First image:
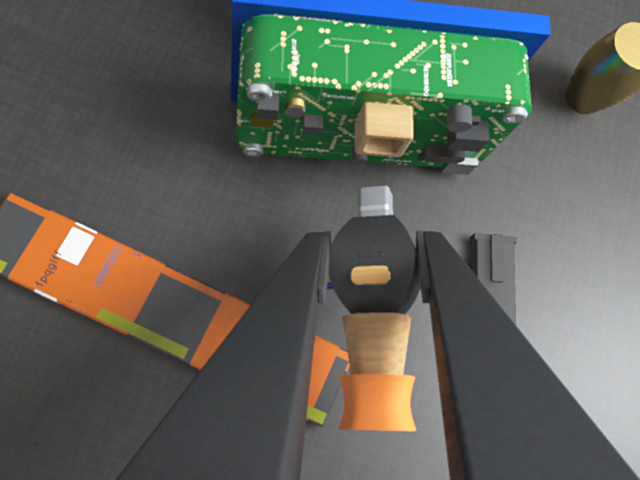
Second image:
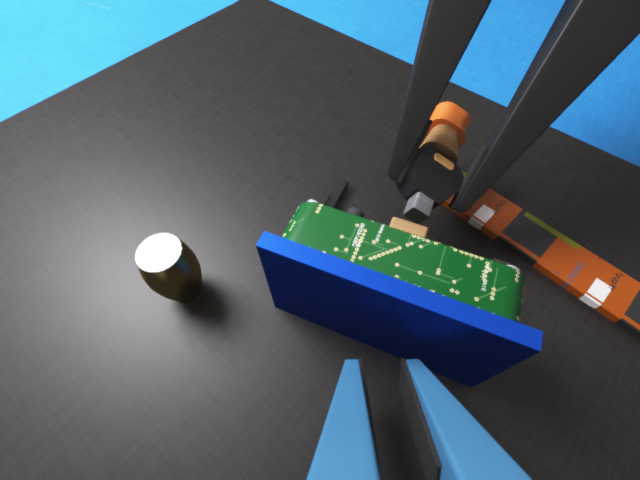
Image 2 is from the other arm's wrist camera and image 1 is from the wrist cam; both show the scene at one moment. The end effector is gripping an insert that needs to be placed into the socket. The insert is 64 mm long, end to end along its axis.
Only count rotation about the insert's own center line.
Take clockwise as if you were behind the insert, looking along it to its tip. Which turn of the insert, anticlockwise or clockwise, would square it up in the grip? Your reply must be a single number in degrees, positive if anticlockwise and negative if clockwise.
-11
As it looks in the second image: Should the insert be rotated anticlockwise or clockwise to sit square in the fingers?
anticlockwise
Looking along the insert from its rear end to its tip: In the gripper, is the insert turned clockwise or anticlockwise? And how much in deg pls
anticlockwise, 11°
